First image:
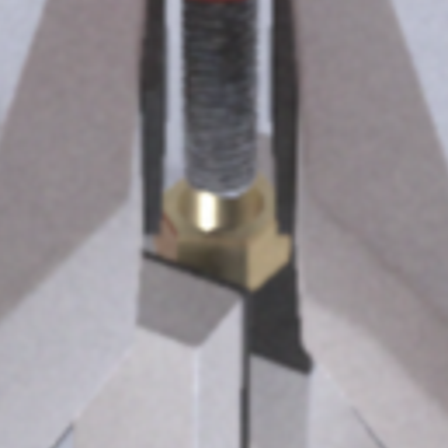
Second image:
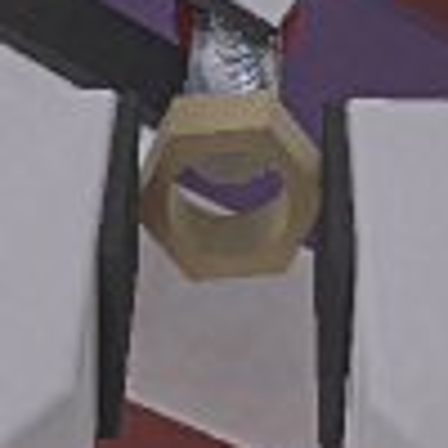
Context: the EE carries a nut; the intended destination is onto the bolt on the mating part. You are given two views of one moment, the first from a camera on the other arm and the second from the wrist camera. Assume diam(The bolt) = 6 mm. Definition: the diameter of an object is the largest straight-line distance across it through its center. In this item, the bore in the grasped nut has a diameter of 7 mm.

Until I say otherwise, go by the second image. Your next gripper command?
It's lined up and straight, so push it straight on.
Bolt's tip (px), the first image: (220, 176)
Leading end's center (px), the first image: (220, 202)
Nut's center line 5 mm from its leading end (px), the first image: (221, 252)
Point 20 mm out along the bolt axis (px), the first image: (221, 367)
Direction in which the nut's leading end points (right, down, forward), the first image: [-0.01, -0.86, -0.51]
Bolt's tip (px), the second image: (231, 143)
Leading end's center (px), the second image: (230, 163)
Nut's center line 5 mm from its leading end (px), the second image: (228, 204)
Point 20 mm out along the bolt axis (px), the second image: (224, 321)
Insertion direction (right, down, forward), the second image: [0.04, -0.49, 0.87]
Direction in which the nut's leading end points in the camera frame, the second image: [0.04, -0.49, 0.87]
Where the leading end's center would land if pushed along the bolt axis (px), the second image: (231, 143)
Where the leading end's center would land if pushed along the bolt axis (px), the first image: (220, 176)
